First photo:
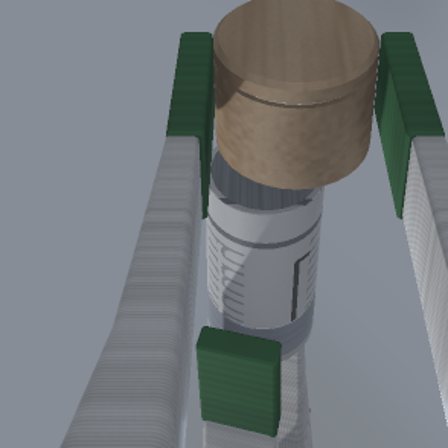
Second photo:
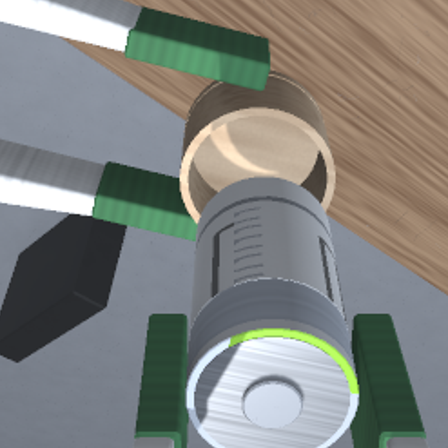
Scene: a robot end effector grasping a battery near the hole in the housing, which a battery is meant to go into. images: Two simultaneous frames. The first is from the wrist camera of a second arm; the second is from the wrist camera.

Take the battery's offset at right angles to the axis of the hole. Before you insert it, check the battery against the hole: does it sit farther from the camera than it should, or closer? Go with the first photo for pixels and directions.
Farther

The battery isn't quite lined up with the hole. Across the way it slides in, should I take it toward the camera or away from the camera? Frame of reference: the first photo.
toward
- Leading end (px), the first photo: (265, 168)
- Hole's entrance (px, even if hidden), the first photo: (292, 132)
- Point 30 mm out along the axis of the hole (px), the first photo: (289, 234)
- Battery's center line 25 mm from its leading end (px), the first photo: (262, 248)
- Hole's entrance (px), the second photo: (257, 181)
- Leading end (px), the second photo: (263, 235)
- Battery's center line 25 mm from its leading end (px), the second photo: (266, 307)
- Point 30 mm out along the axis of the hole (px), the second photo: (262, 254)
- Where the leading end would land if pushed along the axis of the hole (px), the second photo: (261, 207)
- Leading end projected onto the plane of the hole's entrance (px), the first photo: (265, 125)
